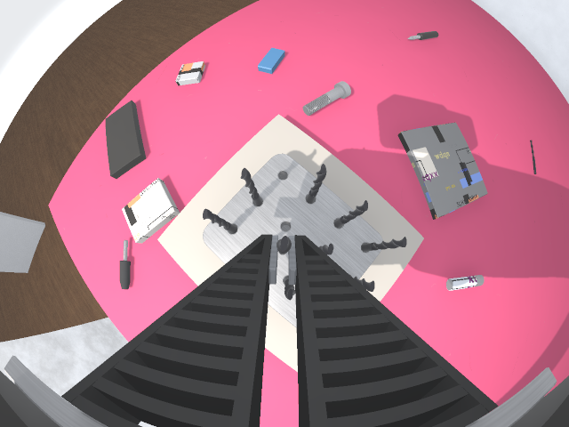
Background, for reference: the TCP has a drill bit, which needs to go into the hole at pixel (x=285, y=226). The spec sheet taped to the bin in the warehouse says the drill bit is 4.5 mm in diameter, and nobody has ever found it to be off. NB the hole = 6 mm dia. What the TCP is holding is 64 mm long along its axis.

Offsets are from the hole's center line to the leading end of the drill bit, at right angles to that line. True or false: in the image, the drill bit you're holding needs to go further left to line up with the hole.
False
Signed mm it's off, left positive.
1.7 mm
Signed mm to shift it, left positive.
-1.7 mm
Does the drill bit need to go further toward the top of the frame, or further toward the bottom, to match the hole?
Further toward the top
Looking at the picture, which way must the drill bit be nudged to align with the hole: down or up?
Up
